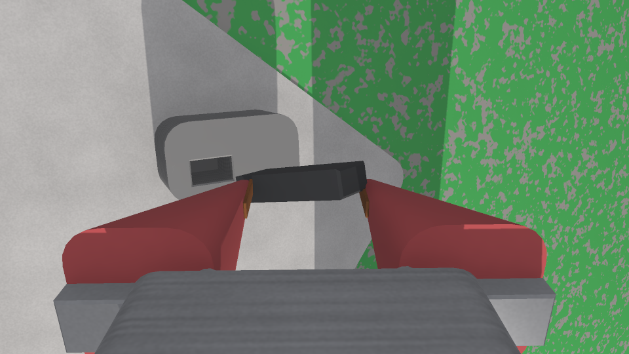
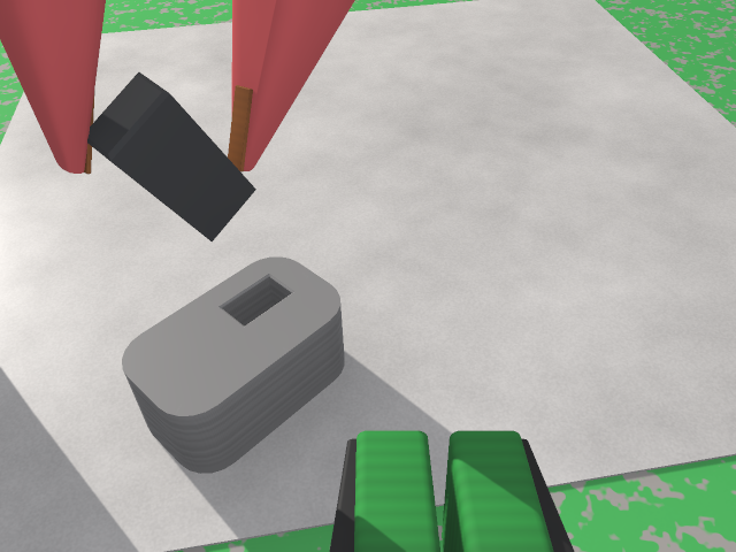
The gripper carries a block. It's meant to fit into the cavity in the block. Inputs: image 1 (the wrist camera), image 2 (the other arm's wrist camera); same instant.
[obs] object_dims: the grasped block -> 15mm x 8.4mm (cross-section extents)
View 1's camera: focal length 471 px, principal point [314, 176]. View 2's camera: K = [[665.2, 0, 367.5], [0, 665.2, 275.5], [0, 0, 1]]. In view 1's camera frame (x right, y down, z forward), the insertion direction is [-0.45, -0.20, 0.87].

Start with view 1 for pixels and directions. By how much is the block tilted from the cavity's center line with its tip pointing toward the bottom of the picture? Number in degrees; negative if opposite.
10
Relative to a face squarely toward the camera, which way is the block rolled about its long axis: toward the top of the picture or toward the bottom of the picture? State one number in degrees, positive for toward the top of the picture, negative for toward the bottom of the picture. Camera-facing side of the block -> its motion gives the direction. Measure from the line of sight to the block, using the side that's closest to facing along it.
-9
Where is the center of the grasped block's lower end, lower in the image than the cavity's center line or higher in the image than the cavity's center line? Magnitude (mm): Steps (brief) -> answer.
Tip at [252, 185], cavity at [212, 170]
Gap along the axis ≈ 32.6 mm
Pushed straight in, it lands at [223, 167]
Its miss has a component of 2.1 px toward the top of the picture
Scale that way ≈ 2.56 px/mm
Offset = 2.1 / 2.56 = 0.8 mm
So: 0.8 mm higher
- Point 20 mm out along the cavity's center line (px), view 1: [227, 181]
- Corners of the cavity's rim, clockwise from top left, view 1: [190, 161], [231, 156], [233, 179], [192, 185]
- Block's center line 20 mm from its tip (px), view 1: [301, 182]
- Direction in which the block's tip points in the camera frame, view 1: [-0.81, 0.05, 0.58]
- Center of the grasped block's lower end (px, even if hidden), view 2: [222, 207]
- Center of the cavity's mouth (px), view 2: [257, 299]
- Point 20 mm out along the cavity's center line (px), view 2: [245, 239]
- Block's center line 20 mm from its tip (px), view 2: [177, 165]
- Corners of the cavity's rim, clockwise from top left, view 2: [221, 306], [268, 275], [292, 291], [244, 324]
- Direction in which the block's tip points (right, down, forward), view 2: [0.23, 0.31, 0.92]
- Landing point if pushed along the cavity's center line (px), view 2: [244, 309]
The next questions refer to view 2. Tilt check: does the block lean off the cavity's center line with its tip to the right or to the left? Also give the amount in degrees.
19 degrees right
